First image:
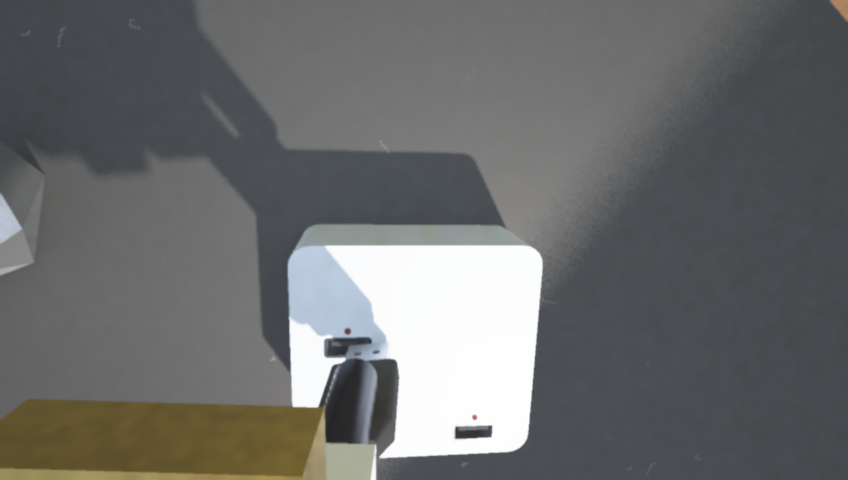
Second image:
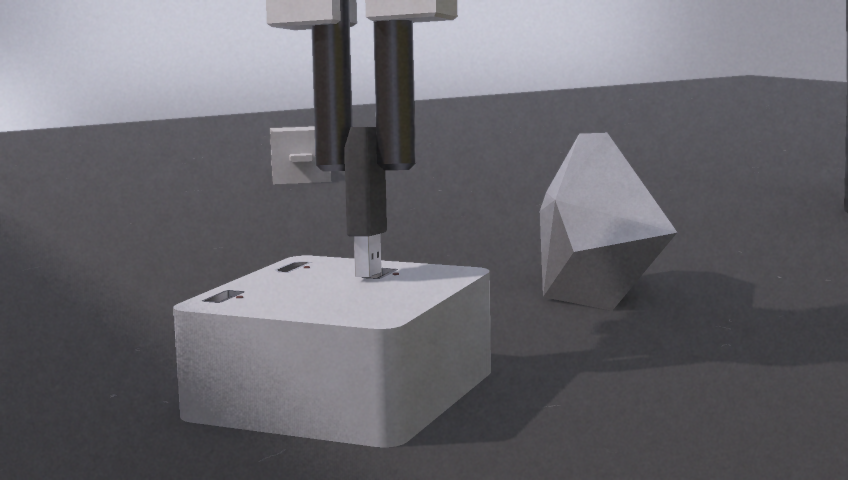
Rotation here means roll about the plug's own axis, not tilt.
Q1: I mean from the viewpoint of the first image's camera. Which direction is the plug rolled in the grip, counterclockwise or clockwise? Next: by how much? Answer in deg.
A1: 8° counterclockwise
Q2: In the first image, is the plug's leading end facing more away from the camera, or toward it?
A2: Away
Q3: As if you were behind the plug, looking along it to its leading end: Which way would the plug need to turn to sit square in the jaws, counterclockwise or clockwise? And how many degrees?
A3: 8° clockwise
